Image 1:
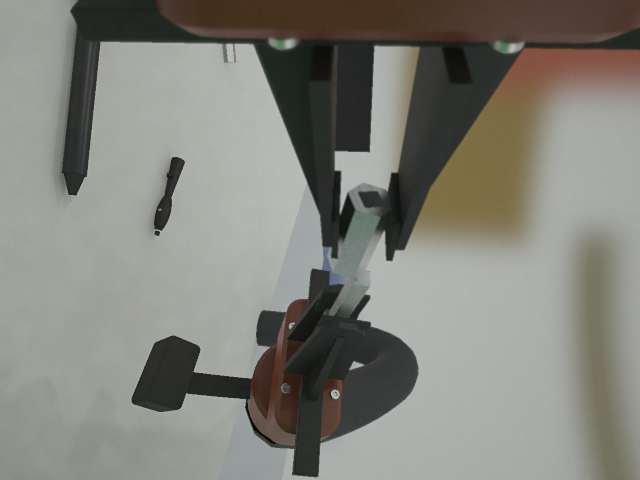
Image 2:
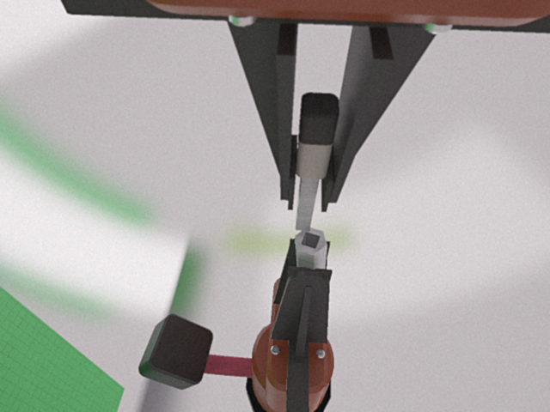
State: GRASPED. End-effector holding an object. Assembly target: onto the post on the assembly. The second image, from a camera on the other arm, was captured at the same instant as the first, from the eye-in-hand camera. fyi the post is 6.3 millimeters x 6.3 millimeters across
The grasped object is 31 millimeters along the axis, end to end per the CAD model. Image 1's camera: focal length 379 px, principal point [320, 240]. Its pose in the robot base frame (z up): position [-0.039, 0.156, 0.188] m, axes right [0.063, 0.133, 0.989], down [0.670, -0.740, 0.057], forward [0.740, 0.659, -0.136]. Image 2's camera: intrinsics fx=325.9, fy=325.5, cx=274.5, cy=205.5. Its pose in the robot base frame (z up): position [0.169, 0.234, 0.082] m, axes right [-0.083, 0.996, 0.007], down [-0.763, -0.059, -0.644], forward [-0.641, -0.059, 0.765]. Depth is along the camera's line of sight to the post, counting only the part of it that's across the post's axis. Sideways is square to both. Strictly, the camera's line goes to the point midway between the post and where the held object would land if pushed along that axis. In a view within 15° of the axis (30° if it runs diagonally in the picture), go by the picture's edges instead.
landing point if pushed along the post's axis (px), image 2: [310, 239]
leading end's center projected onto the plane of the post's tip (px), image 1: [345, 263]
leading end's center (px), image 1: [346, 262]
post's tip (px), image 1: [363, 275]
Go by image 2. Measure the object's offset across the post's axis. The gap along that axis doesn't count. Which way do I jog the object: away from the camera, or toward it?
away
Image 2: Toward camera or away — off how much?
5.9 mm toward the camera.
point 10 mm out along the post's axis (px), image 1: [372, 261]
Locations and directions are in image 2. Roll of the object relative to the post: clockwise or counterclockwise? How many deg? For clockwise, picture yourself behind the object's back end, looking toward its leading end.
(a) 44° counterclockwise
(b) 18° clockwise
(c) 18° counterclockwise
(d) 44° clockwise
c
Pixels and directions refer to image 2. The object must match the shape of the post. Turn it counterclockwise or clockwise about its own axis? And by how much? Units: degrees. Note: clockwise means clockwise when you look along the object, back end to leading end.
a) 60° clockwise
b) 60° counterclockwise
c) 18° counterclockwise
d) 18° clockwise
d
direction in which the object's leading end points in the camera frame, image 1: [-0.18, 0.64, 0.75]
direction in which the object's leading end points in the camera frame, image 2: [-0.09, -0.58, -0.81]
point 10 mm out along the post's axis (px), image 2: [301, 236]
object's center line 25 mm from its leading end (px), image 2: [310, 265]
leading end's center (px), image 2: [310, 240]
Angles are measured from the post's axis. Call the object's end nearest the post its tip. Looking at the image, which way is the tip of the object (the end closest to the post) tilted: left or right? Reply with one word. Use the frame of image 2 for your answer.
left
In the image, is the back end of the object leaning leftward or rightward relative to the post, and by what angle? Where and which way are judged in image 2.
Rightward, 5°
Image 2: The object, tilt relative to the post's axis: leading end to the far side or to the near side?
far side
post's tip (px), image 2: [302, 225]
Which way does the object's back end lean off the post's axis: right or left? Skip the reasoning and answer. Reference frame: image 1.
left
